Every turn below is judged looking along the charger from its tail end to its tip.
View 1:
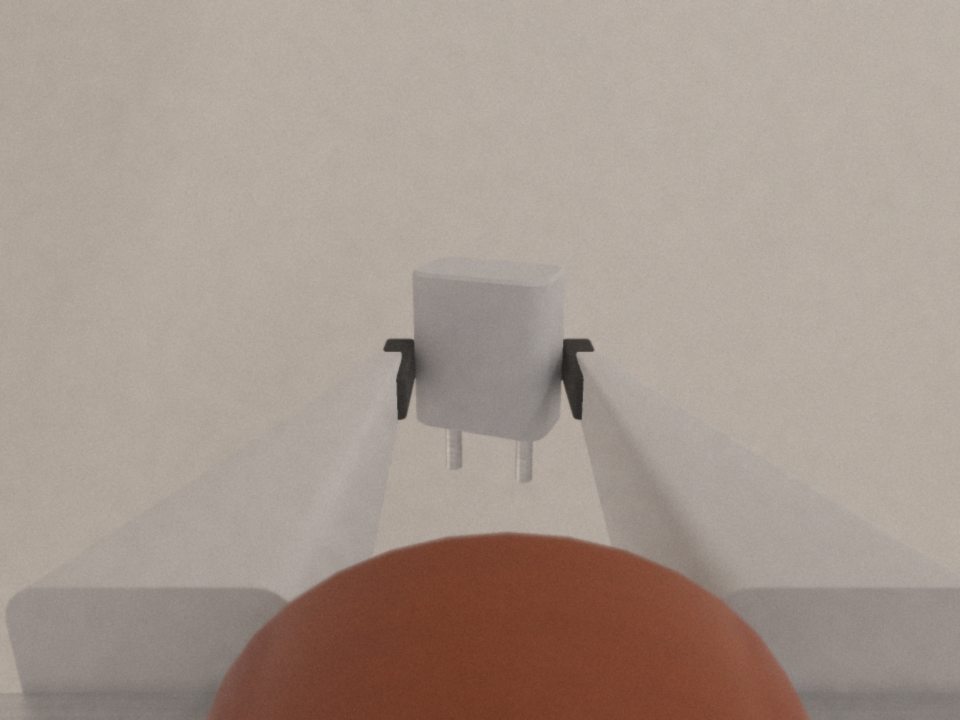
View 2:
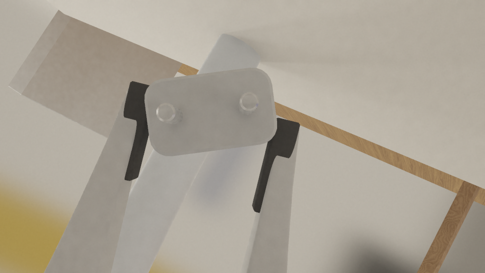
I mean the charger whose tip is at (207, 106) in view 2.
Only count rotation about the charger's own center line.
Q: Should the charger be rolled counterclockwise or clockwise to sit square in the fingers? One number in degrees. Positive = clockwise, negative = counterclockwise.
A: -21
